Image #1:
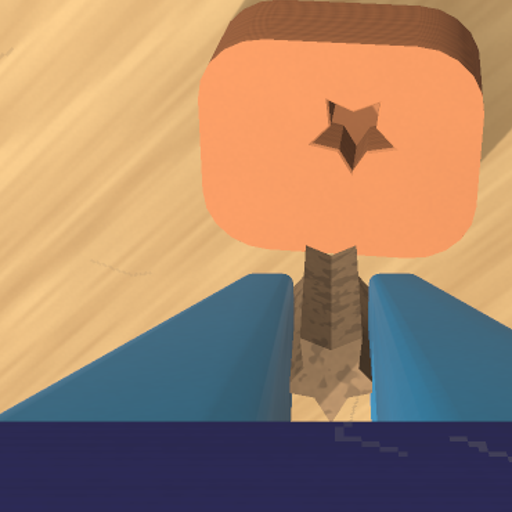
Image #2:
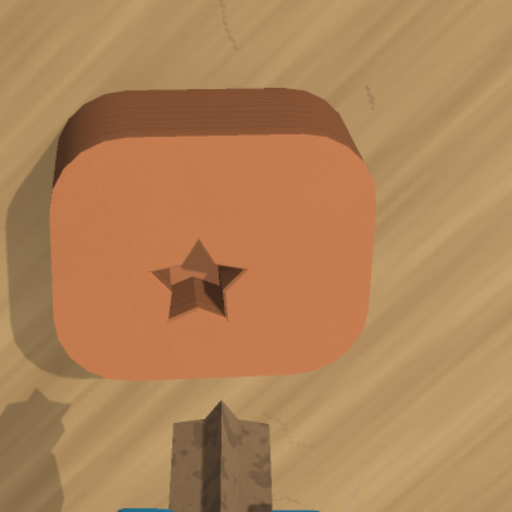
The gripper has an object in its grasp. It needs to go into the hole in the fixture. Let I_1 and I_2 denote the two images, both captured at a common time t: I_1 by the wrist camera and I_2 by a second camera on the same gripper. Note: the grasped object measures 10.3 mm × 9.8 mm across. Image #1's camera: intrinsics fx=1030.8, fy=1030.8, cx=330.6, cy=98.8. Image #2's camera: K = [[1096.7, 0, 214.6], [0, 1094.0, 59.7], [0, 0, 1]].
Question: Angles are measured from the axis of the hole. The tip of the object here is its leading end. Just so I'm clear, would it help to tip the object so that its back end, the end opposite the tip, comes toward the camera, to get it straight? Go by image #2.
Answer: Yes

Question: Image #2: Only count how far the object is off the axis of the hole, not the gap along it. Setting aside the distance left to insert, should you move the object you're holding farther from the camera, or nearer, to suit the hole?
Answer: Farther

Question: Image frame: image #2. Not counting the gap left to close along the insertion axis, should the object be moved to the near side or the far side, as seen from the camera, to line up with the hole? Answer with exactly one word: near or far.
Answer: far

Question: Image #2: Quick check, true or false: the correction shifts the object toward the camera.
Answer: False

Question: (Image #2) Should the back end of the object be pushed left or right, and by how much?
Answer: Right, 6.9°

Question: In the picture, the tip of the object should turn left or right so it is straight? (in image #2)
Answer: left

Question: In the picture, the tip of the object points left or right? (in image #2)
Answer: right
